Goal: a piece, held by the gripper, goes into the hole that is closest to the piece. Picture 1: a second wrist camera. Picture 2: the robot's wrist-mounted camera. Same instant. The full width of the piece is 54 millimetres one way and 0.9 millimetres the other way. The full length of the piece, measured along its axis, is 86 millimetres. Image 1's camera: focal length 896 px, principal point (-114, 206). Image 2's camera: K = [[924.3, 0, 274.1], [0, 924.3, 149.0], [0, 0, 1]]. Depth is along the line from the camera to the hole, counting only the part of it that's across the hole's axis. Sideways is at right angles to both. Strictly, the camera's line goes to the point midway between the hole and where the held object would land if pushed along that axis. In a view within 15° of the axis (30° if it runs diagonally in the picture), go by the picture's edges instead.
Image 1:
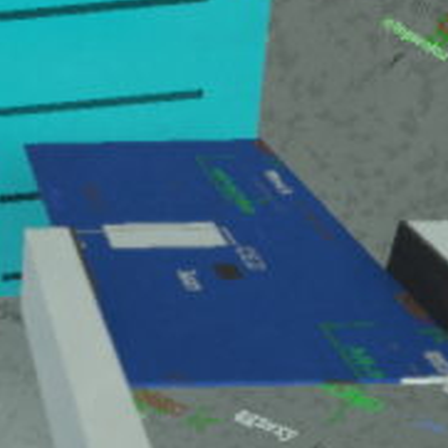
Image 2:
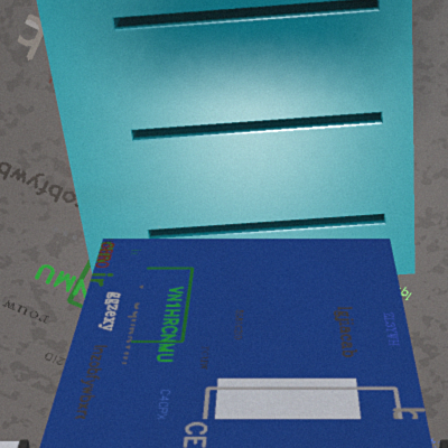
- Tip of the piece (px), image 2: (246, 239)
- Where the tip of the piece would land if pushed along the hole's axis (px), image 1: (105, 84)
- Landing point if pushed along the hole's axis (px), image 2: (250, 147)
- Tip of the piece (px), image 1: (142, 142)
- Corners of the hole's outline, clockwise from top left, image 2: (131, 130), (381, 112), (381, 122), (133, 140)
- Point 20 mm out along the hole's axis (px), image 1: (115, 132)
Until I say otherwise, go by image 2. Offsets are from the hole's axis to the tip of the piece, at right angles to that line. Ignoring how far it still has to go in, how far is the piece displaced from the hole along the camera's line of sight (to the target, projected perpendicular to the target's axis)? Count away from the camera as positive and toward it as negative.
+5.4 mm
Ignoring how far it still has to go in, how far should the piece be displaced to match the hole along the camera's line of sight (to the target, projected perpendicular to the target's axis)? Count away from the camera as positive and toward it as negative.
-5.4 mm
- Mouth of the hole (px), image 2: (256, 126)
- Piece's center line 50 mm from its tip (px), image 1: (214, 254)
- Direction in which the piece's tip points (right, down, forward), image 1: [0.00, -0.46, 0.89]
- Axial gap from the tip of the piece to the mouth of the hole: 38.1 mm
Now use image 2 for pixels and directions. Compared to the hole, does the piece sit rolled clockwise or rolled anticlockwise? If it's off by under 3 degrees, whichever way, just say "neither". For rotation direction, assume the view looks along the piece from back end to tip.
Clockwise
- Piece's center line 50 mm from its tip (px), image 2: (236, 433)
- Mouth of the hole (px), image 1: (98, 103)
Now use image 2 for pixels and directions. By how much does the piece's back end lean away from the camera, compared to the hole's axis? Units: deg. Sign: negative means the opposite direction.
0
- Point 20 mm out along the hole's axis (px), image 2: (255, 169)
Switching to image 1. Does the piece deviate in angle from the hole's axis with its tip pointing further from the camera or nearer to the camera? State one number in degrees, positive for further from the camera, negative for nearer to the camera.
0
